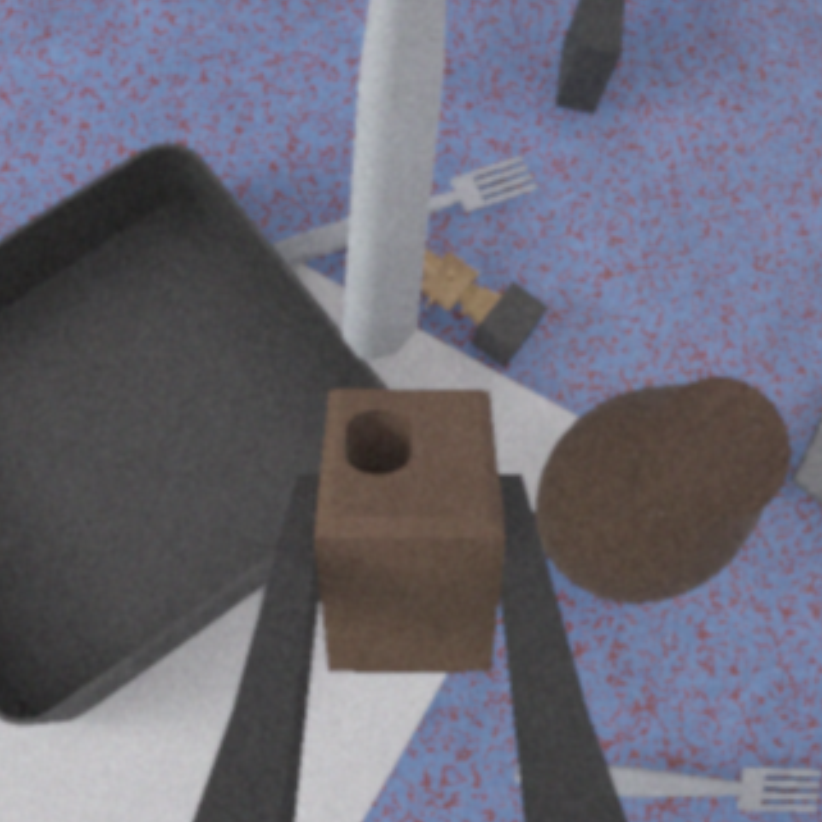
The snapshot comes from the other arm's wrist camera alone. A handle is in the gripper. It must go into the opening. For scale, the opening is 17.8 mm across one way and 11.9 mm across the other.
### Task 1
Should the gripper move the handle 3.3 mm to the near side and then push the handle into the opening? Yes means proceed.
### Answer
No. Tilt the handle's rear end 5° left, pivoting on its leading end. Roll it 60° counterclockwise, as seen from its rear end. Then make that move, and guide it straight in.

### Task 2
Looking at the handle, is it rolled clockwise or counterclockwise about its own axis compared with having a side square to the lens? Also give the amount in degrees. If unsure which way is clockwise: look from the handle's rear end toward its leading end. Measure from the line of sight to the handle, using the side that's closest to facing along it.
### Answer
31° counterclockwise

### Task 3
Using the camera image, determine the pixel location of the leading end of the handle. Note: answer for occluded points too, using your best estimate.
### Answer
[378, 350]

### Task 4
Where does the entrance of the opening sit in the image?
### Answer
[378, 440]

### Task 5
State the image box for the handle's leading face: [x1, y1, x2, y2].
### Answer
[356, 341, 399, 360]

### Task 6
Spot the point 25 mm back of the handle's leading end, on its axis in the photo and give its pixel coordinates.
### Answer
[389, 218]

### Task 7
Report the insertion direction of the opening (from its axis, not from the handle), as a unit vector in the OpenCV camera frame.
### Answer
[0.00, 0.86, 0.51]

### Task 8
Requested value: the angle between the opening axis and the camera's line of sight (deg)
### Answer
49

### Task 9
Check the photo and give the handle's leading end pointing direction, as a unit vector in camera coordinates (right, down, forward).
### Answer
[-0.09, 0.87, 0.49]

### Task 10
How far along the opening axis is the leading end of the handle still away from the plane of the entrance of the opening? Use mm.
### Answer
17.3 mm

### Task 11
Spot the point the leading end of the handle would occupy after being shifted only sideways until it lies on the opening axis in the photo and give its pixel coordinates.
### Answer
[376, 362]

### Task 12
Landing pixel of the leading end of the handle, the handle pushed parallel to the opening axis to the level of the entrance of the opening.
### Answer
[379, 428]
